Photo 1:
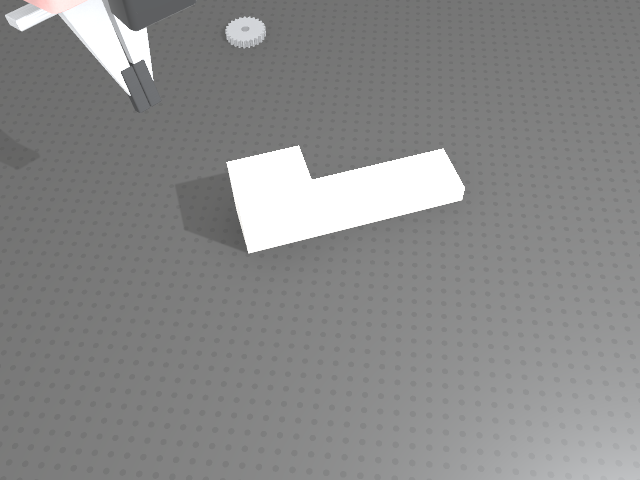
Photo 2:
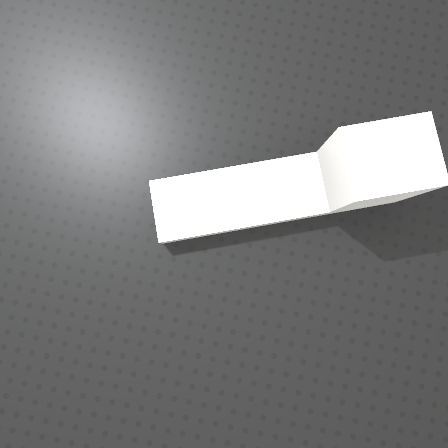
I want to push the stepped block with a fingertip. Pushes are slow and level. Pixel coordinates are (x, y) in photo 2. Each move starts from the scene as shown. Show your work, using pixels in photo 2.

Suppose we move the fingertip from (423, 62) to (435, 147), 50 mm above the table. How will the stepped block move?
Center of mass: (319, 180)
Looking along the push, its line passes 58 mm left of the center of mass.
Pushing on the left turns it clockwise.
Answer: It slides, and turns clockwise by about 15° (seen from above).

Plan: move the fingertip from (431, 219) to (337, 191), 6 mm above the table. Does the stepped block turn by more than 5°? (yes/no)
Center of mass: (319, 180)
Looking along the push, its line passes 1 mm right of the center of mass.
The fingertip meets that side 63° from head-on, so it slides along it, and the force ends up right of the center of mass.
That turns it counterclockwise.
Answer: yes

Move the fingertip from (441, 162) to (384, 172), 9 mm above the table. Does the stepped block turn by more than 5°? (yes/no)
Center of mass: (319, 180)
The line of the push goes through the center of mass.
That leaves almost no lever to turn it.
Answer: no

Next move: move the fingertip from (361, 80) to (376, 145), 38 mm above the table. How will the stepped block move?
Center of mass: (319, 180)
Looking along the push, its line passes 33 mm left of the center of mass.
Pushing on the left turns it clockwise.
Answer: It slides, and turns clockwise by about 10° (seen from above).

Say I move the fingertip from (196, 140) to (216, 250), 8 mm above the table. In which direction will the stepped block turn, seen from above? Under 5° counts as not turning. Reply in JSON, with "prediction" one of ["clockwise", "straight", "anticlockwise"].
Center of mass: (319, 180)
Looking along the push, its line passes 75 mm right of the center of mass.
Pushing on the right turns it counterclockwise.
Answer: {"prediction": "anticlockwise"}
